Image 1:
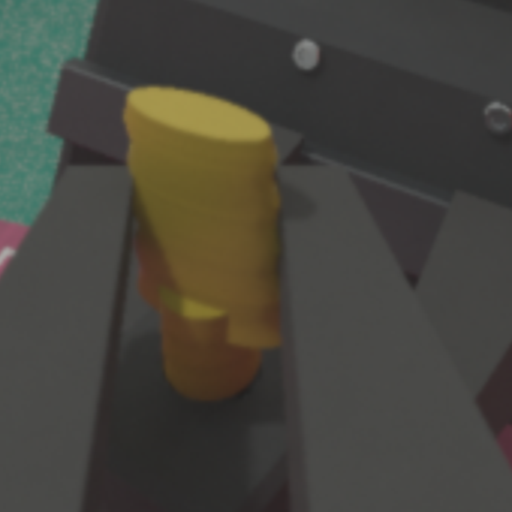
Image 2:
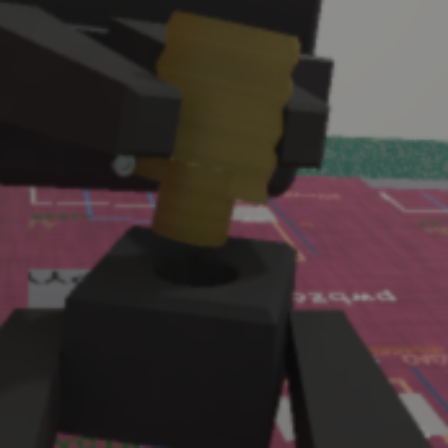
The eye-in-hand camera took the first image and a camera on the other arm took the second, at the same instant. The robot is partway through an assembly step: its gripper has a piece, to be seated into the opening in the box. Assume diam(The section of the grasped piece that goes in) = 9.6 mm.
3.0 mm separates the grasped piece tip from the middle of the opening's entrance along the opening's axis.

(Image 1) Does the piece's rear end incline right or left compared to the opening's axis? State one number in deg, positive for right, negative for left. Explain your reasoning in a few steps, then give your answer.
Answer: Leading end at (213, 362)
20 mm back along its center line: (200, 175)
If it were straight, that would be at (241, 168)
The difference has a component of 38.6 px left
At about 10.32 px/mm, that's 38.6 / 10.32 = 3.7 mm
Its rear end leans asin(3.7 / 20) = 11° that way, so its leading end points right
Final answer: -11
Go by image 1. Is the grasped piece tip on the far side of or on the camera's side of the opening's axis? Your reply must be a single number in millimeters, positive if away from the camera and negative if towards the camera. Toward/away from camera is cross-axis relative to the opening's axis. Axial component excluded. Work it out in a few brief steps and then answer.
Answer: Image 1: leading end at (213, 362), opening at (210, 363)
Image 2: leading end at (188, 235), opening at (197, 270)
Let g be the gap along the axis, d the offset away from image 1's camera, and s the offset to the right in image 1
s ≈ 0.2 mm
In image 1 it looks 0.2 mm out along the axis: 0.79 g + 0.61 d = 0.2
In image 2 it looks 3.9 mm out along the axis: 0.94 g - 0.32 d - 0.11 s = 3.9
Solving: g = 3.0 mm, d = -3.5 mm
Final answer: -3.5
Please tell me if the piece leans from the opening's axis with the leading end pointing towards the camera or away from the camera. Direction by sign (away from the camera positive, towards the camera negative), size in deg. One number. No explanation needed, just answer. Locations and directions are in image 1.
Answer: 4
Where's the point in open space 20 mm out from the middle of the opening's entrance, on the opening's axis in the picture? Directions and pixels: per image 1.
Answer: (237, 176)
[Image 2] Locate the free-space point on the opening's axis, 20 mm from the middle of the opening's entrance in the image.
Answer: (209, 102)
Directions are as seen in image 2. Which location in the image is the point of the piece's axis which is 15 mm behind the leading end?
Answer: (215, 114)
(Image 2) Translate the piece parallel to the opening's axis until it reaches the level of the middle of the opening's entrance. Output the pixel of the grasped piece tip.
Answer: (186, 260)
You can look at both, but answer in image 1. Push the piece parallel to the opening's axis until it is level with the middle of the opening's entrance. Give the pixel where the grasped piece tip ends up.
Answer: (209, 390)
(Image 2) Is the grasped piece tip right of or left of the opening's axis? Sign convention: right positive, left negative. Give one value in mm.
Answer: -1.4
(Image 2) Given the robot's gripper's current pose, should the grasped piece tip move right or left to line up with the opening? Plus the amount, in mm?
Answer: 1.4 mm right
